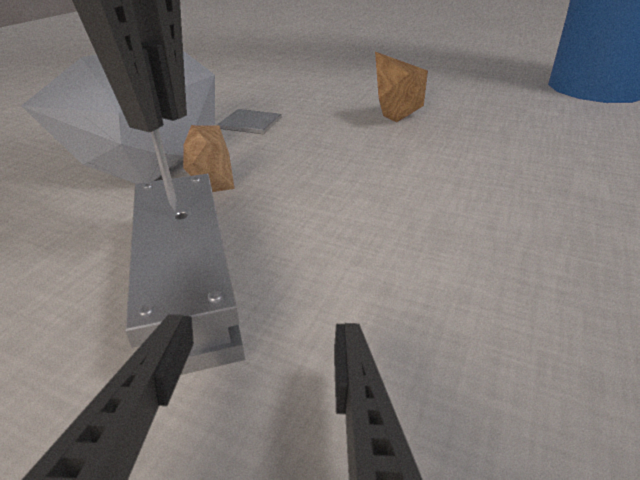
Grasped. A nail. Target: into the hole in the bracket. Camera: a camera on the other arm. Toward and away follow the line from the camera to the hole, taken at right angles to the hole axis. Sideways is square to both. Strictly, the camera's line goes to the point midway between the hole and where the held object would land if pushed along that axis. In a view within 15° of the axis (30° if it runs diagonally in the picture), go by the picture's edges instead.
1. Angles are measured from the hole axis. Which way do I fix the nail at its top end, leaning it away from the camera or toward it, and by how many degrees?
Toward the camera, 13°

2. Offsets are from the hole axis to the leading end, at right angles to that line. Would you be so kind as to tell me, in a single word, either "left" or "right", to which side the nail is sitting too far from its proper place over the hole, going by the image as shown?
left
